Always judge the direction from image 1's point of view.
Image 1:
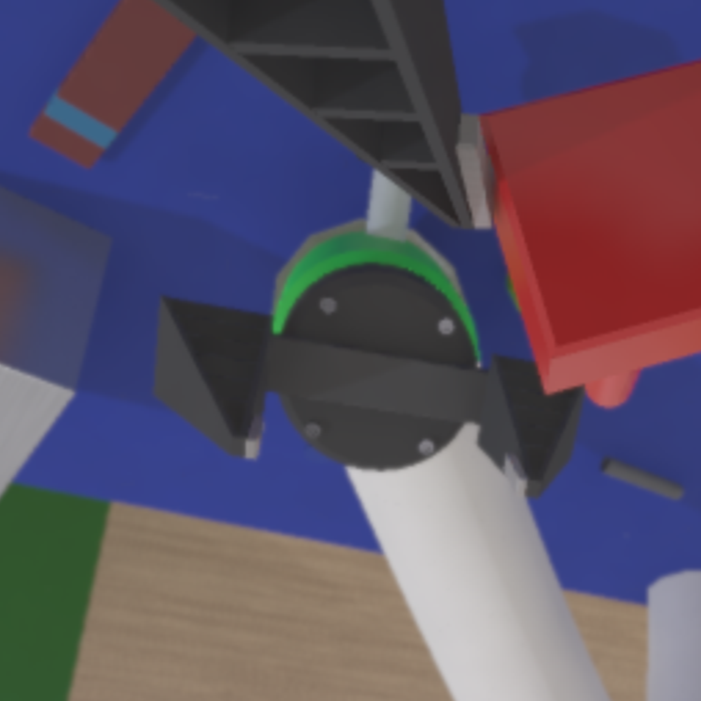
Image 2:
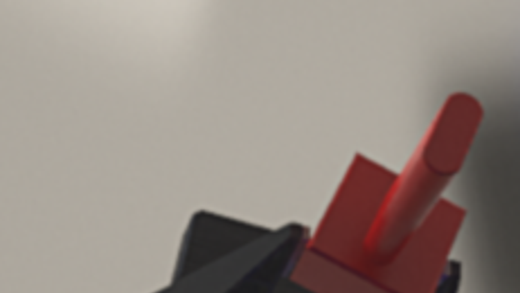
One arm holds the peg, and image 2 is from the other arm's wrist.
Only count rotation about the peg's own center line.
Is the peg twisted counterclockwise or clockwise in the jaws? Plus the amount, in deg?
20° counterclockwise

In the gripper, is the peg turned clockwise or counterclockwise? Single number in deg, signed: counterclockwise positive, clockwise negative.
20
